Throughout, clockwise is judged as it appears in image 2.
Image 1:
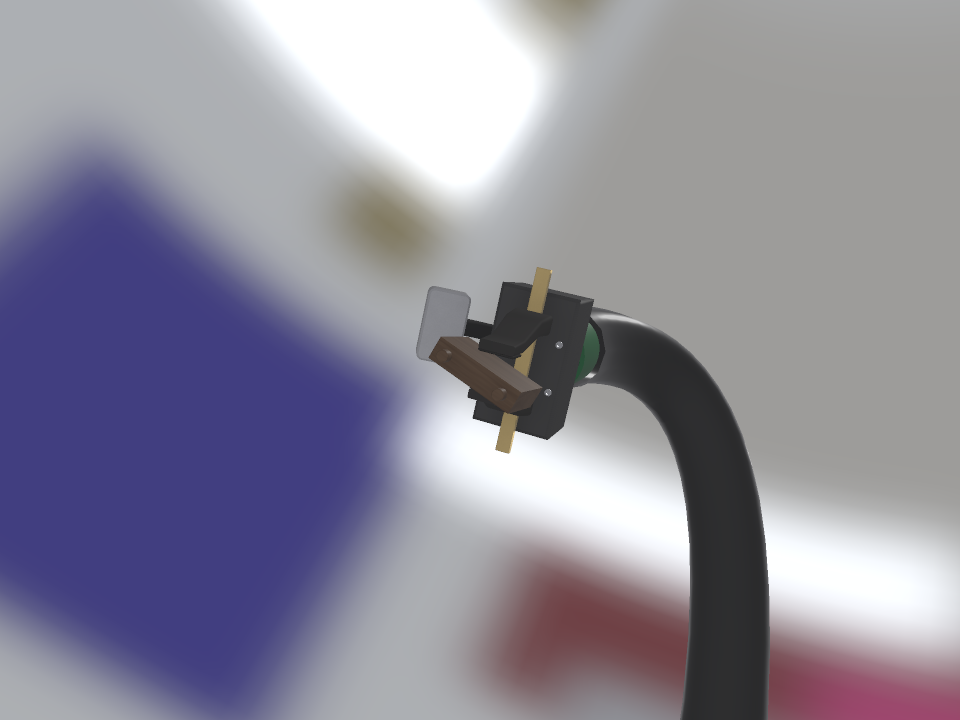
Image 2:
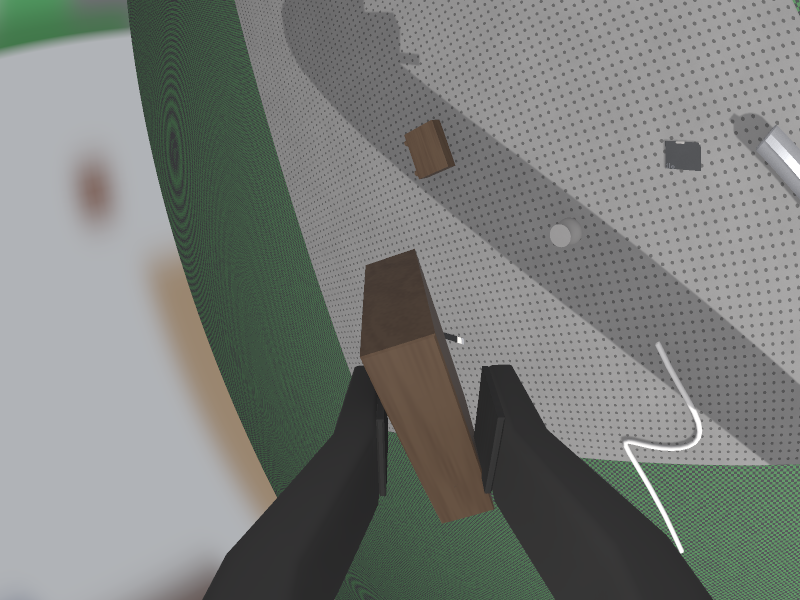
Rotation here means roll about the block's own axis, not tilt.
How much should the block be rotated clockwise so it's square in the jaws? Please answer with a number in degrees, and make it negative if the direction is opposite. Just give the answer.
+19
